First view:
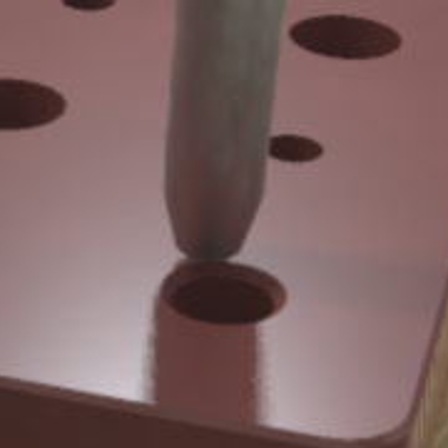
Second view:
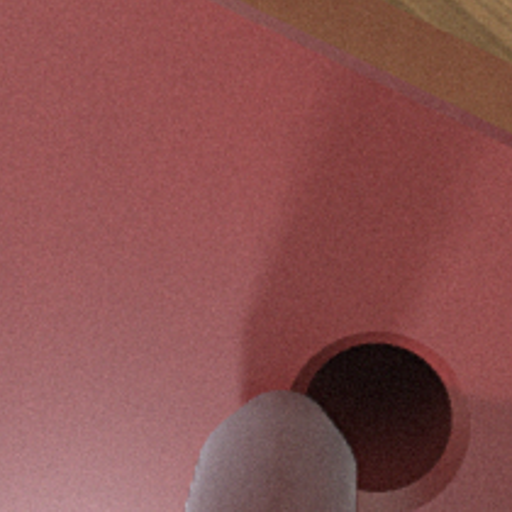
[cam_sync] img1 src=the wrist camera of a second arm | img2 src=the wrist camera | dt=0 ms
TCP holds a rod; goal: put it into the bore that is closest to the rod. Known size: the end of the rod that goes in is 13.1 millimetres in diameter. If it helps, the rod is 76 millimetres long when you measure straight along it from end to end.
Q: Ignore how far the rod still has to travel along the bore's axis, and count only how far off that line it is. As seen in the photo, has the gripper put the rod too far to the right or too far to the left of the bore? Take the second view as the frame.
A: It has put it too far to the left.
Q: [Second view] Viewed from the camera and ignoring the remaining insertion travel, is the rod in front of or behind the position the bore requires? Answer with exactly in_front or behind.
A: behind
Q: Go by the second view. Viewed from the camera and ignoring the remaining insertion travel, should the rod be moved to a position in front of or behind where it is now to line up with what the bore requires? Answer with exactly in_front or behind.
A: in_front
